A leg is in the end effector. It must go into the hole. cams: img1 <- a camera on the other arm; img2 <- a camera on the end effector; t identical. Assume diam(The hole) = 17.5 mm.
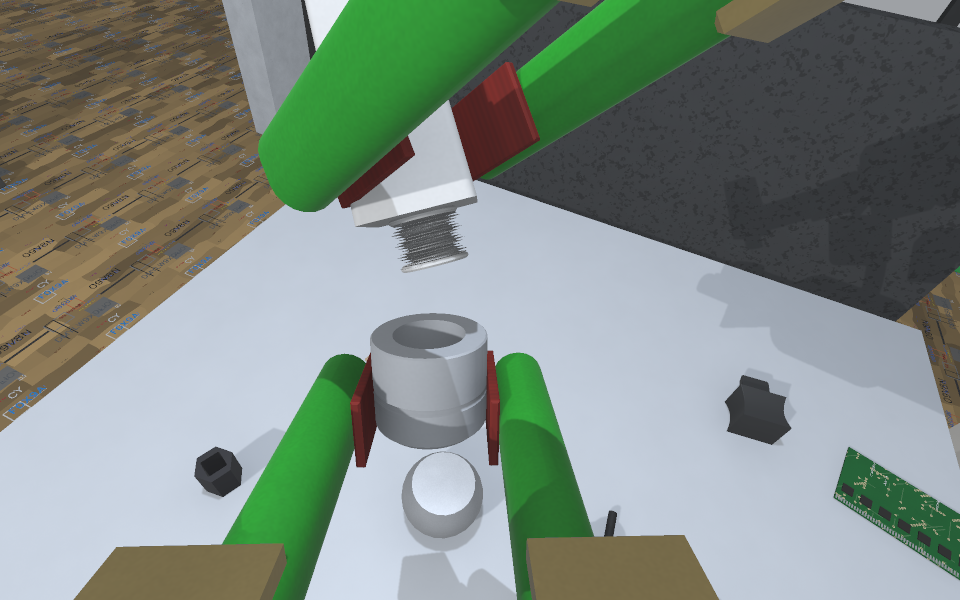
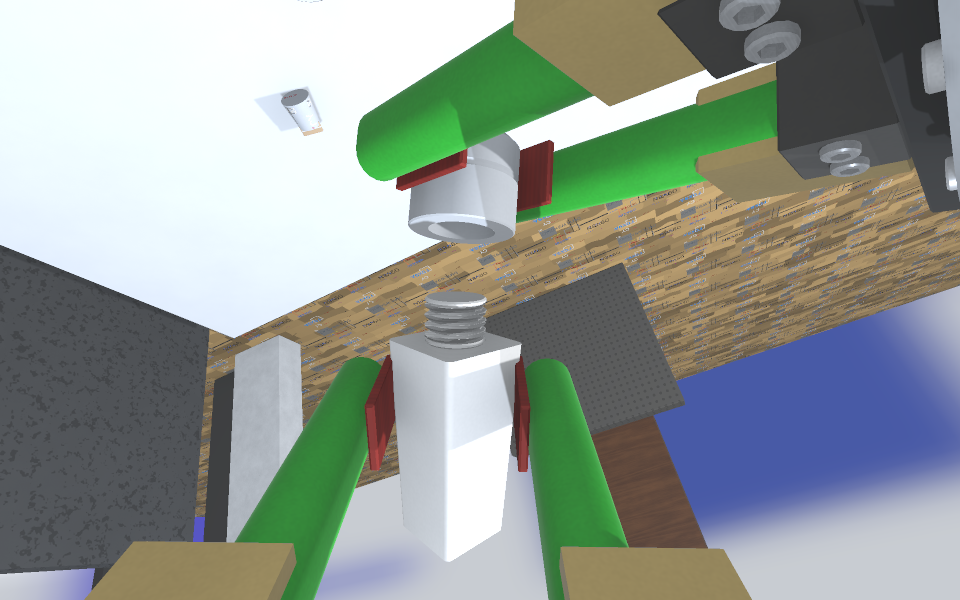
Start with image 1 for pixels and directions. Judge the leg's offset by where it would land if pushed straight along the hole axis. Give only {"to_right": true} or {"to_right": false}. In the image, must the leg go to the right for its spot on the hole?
{"to_right": false}
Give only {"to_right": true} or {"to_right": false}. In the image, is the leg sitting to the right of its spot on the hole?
{"to_right": true}
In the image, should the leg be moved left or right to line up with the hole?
Left
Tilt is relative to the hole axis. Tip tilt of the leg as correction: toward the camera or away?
As correction, the tip should be tilted 13° away from the camera.
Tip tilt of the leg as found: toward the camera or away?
As found, the tip is tilted 13° toward the camera.
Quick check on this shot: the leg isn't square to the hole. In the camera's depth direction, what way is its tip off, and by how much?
Toward the camera, 13°
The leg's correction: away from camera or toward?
Away from the camera.
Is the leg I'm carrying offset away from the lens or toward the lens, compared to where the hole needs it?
It's offset toward the lens.
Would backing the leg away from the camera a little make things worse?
No
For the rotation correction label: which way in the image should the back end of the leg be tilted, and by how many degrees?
Right, 13°
